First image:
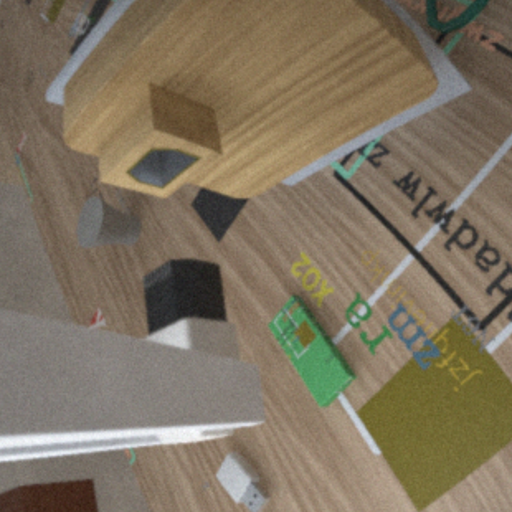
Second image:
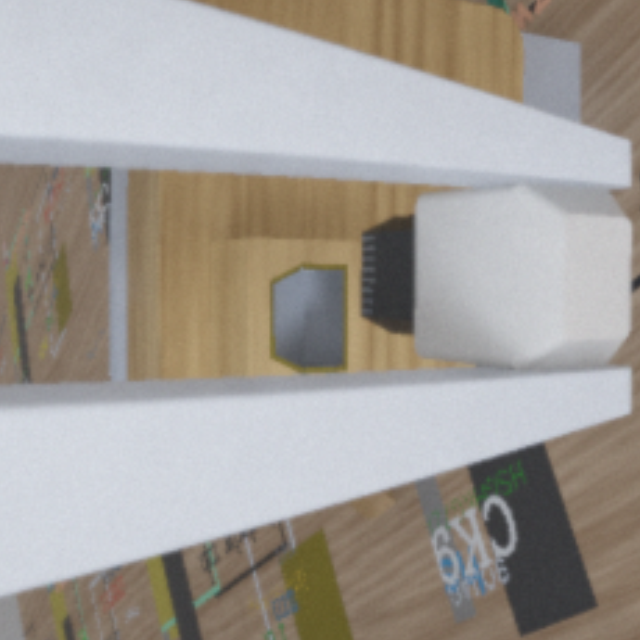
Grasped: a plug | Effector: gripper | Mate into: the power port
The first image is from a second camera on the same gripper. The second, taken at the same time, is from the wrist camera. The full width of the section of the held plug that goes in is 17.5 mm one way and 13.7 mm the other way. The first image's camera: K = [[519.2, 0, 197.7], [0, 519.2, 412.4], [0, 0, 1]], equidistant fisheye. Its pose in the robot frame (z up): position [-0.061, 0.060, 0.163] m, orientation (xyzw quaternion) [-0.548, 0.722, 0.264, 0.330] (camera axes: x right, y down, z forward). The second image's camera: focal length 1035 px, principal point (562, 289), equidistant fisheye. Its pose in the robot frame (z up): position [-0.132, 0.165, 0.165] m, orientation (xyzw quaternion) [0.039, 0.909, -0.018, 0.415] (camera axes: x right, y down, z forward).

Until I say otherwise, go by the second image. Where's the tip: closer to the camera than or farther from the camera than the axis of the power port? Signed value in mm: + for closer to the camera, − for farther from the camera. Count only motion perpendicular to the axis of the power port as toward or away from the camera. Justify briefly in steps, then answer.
The second image: tip at (399, 274), power port at (309, 318)
The first image: tip at (177, 271), power port at (160, 167)
Let g be the gap along the axis, d the offset away from the second image's camera, and s the offset downward in the second image
s ≈ -7.5 mm
In the second image it looks 13.2 mm out along the axis: 0.45 g + 0.89 d + 0.04 s = 13.2
In the first image it looks 27.6 mm out along the axis: 0.82 g + 0.37 d + 0.43 s = 27.6
Solving: g = 39.8 mm, d = -5.0 mm
So: 5.0
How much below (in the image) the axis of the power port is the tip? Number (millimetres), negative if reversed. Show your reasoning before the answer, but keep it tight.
Tip at (399, 274), power port at (309, 318)
Gap along the axis ≈ 39.6 mm
Pushed straight in, it lands at (285, 277)
Its miss has a component of 40.7 px up in the image
Scale that way ≈ 5.46 px/mm
Offset = 40.7 / 5.46 = 7.5 mm
So: -7.5
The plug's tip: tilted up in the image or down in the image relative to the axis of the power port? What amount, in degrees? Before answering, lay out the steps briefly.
Tip at (399, 274)
30 mm back along its center line: (525, 276)
If it were straight, that would be at (524, 272)
The difference has a component of 4.3 px down in the image
At about 7.87 px/mm, that's 4.3 / 7.87 = 0.5 mm
Its tail end leans asin(0.5 / 30) = 1° that way, so its tip points up in the image
So: 1° up
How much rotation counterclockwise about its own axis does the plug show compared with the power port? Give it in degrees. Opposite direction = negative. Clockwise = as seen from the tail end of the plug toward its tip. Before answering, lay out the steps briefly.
Across its tip, its midline runs from (398, 333) to (400, 216)
Matched to the power port, that would run from (398, 333) to (400, 216)
So it's rolled about 0°
So: 0
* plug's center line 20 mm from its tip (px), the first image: (186, 345)
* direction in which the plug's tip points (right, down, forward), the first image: [-0.12, -0.99, 0.11]
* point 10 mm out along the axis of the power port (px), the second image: (334, 319)
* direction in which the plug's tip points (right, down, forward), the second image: [-0.66, -0.02, 0.75]
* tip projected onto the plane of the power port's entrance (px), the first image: (162, 150)
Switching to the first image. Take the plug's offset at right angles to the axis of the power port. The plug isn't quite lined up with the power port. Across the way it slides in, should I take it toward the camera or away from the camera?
away
